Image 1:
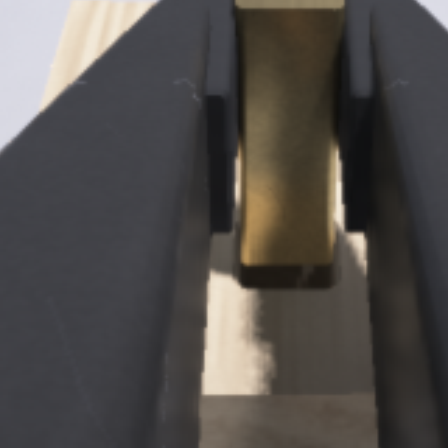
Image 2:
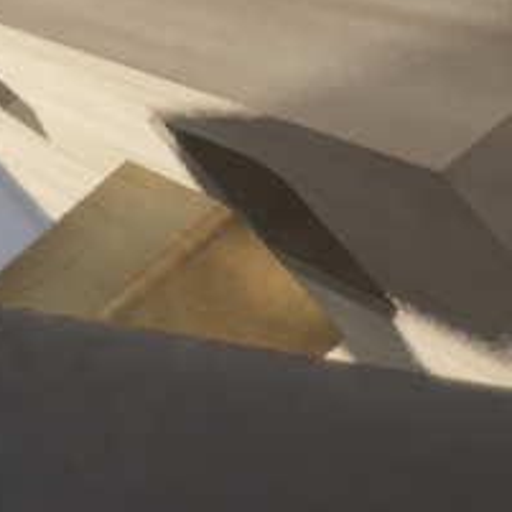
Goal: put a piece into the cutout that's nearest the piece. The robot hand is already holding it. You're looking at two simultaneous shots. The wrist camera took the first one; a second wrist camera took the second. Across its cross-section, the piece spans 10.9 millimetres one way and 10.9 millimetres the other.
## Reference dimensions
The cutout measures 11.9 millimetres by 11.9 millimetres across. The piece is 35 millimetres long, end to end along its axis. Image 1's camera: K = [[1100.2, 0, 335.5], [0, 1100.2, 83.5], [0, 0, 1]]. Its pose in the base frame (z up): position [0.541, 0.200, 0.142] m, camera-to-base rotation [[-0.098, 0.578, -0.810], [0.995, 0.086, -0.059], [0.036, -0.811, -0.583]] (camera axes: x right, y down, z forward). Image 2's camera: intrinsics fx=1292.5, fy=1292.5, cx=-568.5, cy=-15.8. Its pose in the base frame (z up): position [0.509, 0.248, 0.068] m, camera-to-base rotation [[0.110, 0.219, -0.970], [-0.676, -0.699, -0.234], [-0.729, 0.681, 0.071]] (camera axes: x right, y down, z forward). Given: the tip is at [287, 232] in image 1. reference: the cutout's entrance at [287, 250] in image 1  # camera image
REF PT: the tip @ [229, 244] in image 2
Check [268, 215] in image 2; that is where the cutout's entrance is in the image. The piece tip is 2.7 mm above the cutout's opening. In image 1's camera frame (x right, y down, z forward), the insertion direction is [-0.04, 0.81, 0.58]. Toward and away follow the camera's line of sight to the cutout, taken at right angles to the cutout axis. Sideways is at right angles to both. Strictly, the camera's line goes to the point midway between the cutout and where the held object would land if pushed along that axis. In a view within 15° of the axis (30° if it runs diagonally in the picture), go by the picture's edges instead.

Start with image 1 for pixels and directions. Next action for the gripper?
It's lined up and straight, so guide it straight in.
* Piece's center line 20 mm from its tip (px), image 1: [288, 100]
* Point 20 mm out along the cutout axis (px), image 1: [288, 121]
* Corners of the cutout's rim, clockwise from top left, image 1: [240, 217], [333, 217], [337, 285], [236, 286]
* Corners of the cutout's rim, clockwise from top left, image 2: [146, 119], [272, 170], [407, 324], [264, 253]
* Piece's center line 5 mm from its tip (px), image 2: [164, 300]
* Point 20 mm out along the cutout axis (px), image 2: [8, 439]
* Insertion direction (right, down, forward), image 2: [0.73, -0.68, -0.07]
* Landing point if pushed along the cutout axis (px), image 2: [264, 213]
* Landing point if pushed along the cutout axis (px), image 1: [286, 248]
